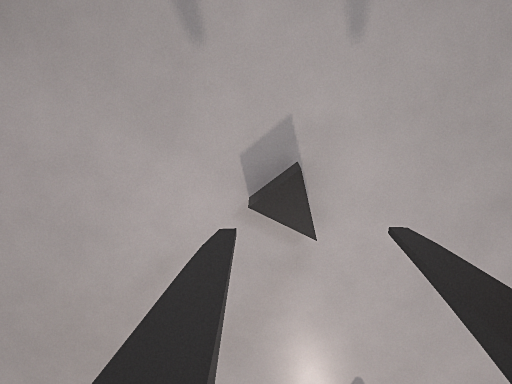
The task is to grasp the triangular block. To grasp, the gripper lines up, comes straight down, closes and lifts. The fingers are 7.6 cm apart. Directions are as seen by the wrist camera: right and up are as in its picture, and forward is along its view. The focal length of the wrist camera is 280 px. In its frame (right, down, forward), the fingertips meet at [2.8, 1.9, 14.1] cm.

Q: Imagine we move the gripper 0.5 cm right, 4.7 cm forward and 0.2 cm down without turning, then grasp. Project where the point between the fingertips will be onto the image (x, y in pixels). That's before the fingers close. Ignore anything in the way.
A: [304, 223]

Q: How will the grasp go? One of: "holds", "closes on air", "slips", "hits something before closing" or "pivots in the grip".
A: holds
